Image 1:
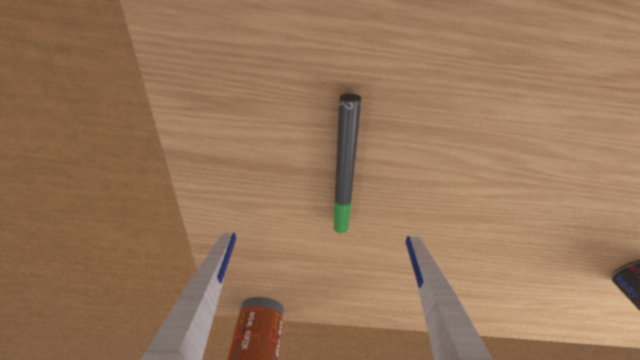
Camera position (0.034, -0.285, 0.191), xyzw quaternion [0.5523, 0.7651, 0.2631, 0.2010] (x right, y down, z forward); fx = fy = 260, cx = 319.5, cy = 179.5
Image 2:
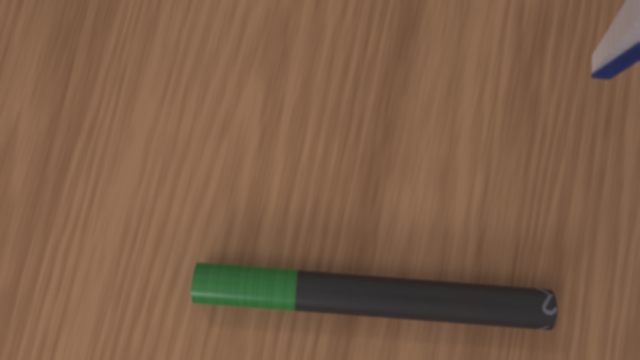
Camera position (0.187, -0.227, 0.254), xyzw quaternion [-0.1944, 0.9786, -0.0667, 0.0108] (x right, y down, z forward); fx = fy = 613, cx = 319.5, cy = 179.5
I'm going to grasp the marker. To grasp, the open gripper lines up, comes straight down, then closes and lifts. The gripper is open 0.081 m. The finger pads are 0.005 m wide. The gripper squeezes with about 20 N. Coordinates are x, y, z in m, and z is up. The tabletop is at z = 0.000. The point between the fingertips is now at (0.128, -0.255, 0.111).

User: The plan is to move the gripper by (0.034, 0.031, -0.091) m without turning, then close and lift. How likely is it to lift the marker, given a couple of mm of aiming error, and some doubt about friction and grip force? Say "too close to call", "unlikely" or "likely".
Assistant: unlikely

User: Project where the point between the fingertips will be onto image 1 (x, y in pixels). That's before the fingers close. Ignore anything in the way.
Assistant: (344, 183)

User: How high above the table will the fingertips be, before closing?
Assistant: 0.020 m
